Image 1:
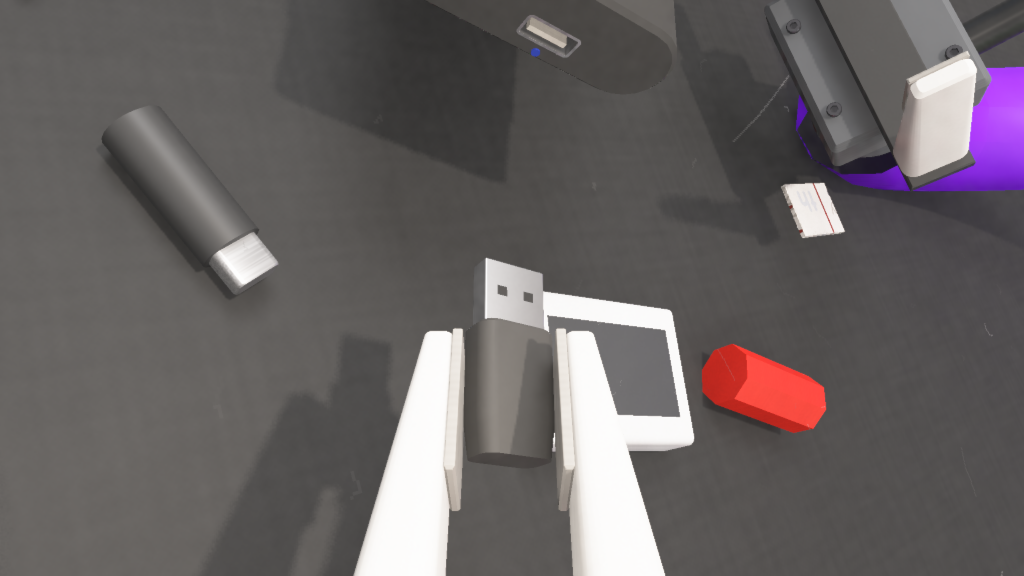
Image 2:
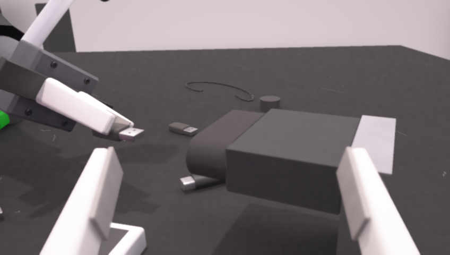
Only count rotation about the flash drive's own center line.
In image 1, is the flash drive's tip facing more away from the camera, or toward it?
away
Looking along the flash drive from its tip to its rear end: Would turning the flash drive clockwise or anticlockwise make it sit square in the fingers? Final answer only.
clockwise
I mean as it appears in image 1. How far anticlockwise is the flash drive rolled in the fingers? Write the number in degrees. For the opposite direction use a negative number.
-31.3
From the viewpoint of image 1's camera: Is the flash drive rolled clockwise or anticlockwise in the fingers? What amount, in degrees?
clockwise, 31.3°
